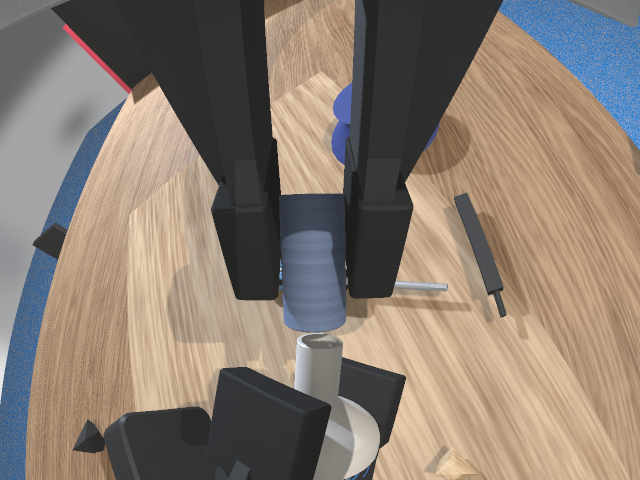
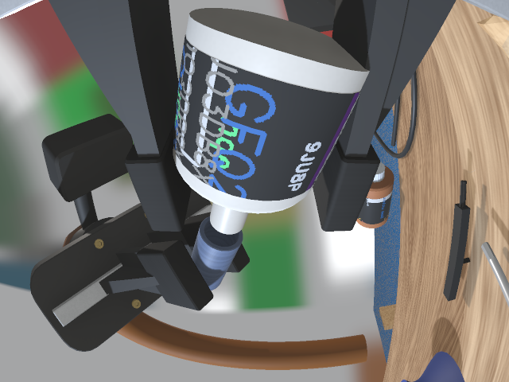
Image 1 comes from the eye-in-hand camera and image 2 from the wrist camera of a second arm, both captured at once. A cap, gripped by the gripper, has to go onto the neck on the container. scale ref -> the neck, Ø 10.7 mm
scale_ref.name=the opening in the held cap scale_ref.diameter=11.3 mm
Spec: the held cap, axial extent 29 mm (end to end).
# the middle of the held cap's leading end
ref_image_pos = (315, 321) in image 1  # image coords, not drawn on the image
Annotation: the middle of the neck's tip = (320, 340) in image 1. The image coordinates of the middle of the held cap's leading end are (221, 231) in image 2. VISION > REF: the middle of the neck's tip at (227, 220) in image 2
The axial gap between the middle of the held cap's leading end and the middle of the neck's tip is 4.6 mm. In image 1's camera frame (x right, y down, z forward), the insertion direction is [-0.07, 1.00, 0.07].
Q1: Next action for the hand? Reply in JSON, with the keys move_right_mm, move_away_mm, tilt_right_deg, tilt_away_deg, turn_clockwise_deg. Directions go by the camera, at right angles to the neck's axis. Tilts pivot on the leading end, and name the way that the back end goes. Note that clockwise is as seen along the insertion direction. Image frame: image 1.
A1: {"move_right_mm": 1.5, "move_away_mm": 0.0, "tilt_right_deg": 5, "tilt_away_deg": 2, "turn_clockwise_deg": 0}
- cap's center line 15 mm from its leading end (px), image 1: (313, 256)
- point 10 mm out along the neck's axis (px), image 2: (222, 238)
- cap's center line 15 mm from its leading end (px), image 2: (211, 257)
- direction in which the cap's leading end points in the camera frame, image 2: [0.32, -0.71, -0.62]
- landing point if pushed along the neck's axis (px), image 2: (224, 223)
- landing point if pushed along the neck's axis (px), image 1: (313, 340)
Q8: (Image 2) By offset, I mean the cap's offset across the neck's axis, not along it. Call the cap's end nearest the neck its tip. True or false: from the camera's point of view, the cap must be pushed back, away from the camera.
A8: True
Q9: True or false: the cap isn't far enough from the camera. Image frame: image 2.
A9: True
